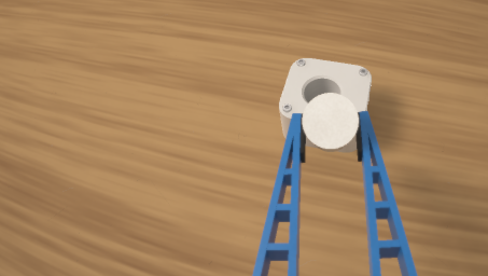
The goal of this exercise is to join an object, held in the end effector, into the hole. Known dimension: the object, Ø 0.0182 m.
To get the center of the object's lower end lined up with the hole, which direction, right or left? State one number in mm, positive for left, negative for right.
4.2
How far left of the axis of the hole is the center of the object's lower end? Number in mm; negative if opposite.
-4.2
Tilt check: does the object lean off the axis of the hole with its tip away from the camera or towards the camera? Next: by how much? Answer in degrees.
Away, 28°
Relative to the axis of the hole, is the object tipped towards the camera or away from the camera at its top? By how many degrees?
Towards, 28°
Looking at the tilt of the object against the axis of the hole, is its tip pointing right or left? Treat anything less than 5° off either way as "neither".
neither
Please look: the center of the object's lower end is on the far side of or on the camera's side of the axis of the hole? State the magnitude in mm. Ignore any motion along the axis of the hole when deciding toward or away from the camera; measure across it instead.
Camera's side, 41.3 mm
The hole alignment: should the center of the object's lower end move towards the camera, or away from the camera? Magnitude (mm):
Away, 41.3 mm
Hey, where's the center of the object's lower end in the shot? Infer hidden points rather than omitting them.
(330, 131)
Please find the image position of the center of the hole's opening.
(322, 91)
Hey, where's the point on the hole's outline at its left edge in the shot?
(303, 91)
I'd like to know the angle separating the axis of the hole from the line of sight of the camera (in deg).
37°
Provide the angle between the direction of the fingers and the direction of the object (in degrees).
54°
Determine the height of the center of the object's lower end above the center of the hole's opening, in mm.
24.4 mm
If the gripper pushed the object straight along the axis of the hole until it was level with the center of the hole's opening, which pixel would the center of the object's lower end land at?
(330, 157)
